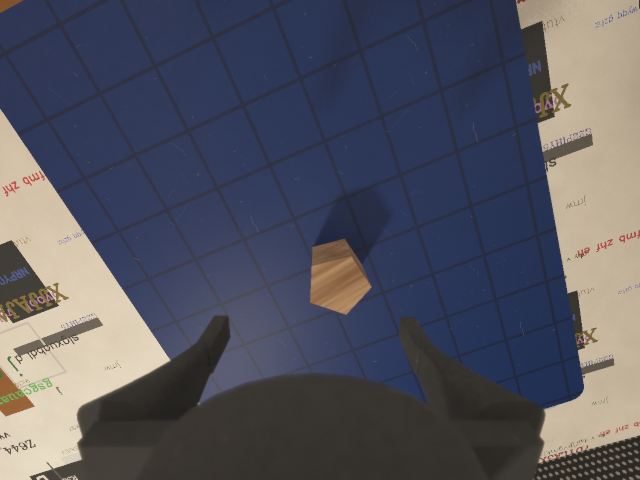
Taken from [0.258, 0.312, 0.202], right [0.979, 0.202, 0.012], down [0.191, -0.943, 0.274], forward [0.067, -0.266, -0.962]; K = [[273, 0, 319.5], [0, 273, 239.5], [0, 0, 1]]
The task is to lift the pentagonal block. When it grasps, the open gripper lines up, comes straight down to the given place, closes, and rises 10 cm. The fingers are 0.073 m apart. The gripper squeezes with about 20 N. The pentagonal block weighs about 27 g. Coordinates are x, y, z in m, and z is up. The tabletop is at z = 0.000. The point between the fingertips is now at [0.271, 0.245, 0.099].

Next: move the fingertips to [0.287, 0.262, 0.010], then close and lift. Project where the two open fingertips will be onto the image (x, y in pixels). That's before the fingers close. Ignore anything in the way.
[291, 239] and [391, 240]

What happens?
It slips out as the fingers close.
